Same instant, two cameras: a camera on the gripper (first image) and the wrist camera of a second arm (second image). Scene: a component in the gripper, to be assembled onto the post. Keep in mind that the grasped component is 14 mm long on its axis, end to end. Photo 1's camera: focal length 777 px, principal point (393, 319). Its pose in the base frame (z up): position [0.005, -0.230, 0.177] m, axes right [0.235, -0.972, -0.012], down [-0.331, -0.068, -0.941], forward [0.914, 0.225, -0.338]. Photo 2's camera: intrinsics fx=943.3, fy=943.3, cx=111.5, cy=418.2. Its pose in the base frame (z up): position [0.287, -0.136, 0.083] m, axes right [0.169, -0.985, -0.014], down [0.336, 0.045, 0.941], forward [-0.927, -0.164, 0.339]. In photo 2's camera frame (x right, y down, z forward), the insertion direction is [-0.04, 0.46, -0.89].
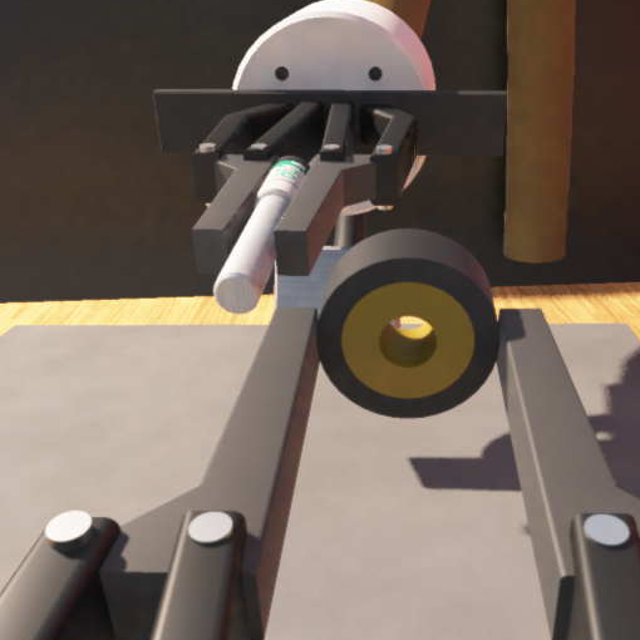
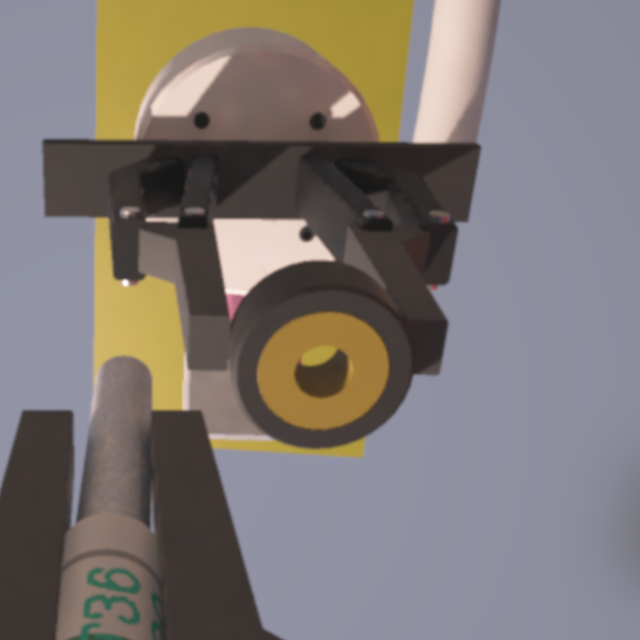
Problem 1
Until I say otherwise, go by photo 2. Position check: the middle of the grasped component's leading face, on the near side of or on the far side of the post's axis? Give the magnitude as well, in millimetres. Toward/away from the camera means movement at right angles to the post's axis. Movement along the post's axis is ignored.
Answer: Far side, 8 mm

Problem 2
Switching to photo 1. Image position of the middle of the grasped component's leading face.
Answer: (407, 306)

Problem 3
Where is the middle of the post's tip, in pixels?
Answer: (236, 294)

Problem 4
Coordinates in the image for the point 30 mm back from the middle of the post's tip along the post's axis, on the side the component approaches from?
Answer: (199, 373)

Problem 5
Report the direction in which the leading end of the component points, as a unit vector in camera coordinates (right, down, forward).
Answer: [0.02, -0.46, 0.89]

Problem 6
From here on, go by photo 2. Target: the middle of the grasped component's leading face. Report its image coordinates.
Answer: (323, 372)

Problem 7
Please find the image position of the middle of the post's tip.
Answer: (124, 379)

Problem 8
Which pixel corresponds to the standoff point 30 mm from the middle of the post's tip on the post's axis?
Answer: (129, 314)

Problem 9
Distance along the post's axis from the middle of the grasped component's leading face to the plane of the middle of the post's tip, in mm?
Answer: 9 mm

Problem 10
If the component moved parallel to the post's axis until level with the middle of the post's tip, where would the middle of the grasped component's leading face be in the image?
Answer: (331, 393)

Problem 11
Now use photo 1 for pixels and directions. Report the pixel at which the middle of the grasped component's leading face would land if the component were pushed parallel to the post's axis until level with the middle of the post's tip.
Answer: (408, 286)

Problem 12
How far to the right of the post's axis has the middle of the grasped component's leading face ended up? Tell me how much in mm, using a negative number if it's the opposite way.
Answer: 33

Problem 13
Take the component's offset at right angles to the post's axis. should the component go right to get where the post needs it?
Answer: no
